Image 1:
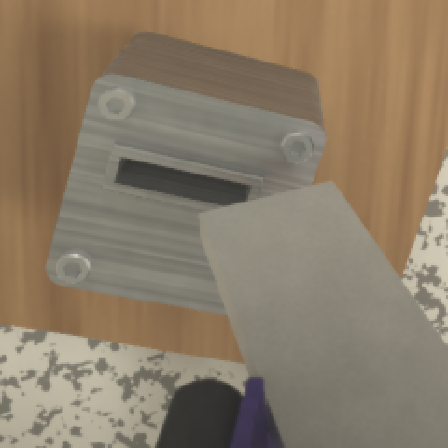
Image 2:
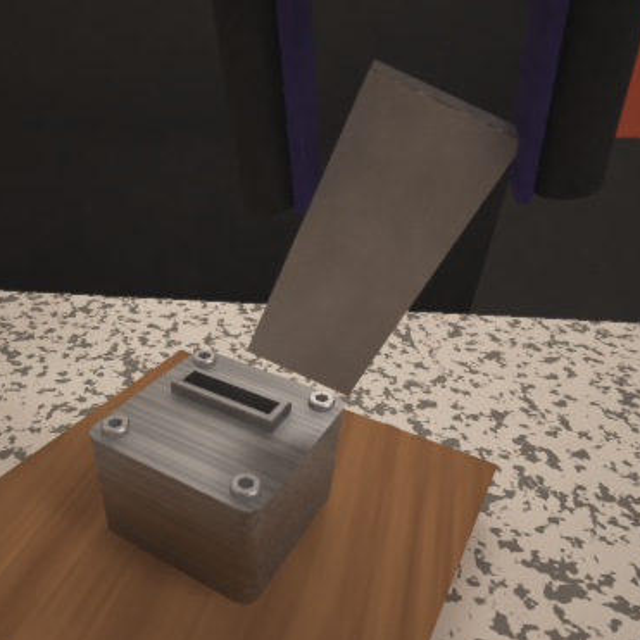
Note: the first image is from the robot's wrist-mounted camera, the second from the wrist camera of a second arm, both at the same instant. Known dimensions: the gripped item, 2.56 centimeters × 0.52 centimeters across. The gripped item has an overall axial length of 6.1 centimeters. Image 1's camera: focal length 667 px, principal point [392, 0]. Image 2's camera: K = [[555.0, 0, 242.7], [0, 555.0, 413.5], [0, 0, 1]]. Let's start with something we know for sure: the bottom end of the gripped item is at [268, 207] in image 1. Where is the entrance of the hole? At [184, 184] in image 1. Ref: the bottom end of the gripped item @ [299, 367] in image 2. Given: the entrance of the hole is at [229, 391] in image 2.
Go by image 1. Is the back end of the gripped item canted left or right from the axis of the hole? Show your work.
Tip at [268, 207]
50 mm back along its center line: [388, 439]
If it were straight, that would be at [255, 427]
The difference has a component of 140.6 px right
At about 8.15 px/mm, that's 140.6 / 8.15 = 17.3 mm
Its back end leans asin(17.3 / 50) = 20° that way, so its tip points left
Answer: Right
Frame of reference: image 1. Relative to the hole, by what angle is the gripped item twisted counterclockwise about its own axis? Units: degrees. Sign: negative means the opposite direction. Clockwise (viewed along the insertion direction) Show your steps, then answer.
Across its tip, its midline runs from [199, 224] to [331, 190]
Matched to the hole, that would run from [201, 206] to [328, 207]
So it's rolled about 17° counterclockwise
Answer: 17
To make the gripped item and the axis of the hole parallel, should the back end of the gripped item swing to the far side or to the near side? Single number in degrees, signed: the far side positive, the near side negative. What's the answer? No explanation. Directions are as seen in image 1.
-4
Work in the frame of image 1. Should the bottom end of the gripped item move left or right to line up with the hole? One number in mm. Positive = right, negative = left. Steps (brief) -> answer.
Tip at [268, 207], hole at [184, 184]
Gap along the axis ≈ 10.5 mm
Pushed straight in, it lands at [270, 180]
Its miss has a component of 84.0 px right
Scale that way ≈ 5.06 px/mm
Offset = 84.0 / 5.06 = 16.6 mm
Answer: -16.6
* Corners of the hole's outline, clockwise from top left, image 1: [120, 156], [251, 185], [244, 210], [113, 182]
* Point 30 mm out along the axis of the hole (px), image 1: [154, 276]
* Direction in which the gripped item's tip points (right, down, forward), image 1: [-0.46, -0.33, 0.83]
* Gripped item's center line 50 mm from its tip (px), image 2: [410, 167]
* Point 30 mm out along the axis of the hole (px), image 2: [230, 279]
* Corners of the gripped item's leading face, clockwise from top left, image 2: [252, 337], [350, 382], [347, 396], [246, 351]
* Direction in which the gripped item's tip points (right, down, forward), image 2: [-0.30, 0.60, 0.74]
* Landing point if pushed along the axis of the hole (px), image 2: [295, 403]
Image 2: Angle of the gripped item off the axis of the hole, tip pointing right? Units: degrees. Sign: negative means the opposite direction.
-17
